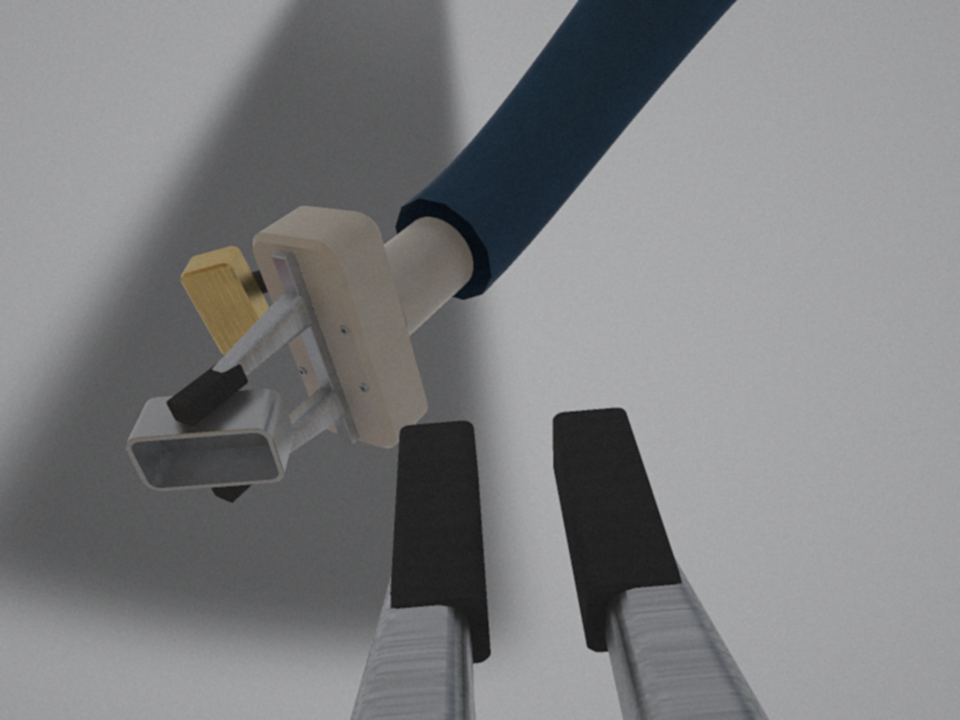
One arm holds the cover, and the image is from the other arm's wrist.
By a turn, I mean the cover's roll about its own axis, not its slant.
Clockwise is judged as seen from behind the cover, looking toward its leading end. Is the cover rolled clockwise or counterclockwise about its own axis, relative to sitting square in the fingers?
counterclockwise

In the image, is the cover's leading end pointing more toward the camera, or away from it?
toward

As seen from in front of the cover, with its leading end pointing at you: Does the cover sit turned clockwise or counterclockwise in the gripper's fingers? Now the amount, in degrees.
clockwise, 6°

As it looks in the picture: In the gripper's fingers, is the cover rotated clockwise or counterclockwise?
clockwise
